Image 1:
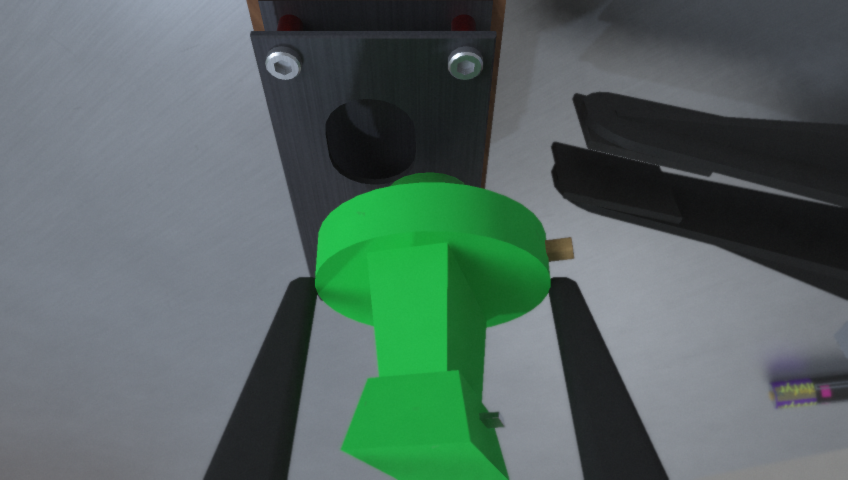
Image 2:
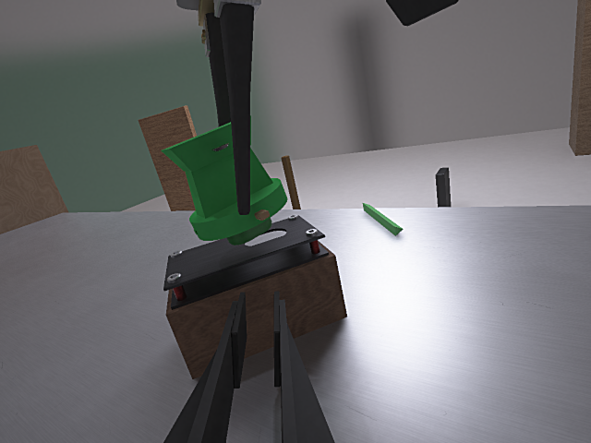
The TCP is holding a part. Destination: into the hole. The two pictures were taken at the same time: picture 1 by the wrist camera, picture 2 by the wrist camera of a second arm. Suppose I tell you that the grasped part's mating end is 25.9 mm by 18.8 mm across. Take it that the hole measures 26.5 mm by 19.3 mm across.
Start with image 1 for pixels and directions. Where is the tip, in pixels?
[431, 203]
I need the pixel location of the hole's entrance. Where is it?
[371, 144]
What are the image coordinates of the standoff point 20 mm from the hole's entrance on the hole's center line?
[366, 217]
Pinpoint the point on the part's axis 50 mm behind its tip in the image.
[435, 434]
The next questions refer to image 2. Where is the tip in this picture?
[251, 233]
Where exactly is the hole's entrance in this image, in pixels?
[265, 236]
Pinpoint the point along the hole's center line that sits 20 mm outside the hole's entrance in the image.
[256, 205]
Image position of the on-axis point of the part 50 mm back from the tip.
[211, 144]
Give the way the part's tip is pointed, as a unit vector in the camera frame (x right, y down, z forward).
[0.34, 0.87, 0.36]
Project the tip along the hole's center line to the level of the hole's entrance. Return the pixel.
[255, 248]
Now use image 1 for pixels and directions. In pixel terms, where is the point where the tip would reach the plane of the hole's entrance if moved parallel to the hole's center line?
[431, 171]
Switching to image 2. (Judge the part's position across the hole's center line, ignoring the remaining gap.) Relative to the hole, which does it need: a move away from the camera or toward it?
away
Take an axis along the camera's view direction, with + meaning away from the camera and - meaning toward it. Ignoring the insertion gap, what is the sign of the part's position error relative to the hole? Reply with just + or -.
-
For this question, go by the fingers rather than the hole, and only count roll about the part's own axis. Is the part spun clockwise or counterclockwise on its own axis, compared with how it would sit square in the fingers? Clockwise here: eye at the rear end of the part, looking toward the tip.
counterclockwise
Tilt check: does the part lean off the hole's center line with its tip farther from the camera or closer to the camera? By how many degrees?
farther, 1°
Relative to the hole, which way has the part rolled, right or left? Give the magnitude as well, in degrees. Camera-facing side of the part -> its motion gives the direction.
right, 15°
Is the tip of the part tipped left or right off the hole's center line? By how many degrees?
right, 8°
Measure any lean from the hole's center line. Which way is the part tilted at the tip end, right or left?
Right
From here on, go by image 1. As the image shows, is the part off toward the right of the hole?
Yes
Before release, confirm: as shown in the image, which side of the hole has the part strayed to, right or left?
Right
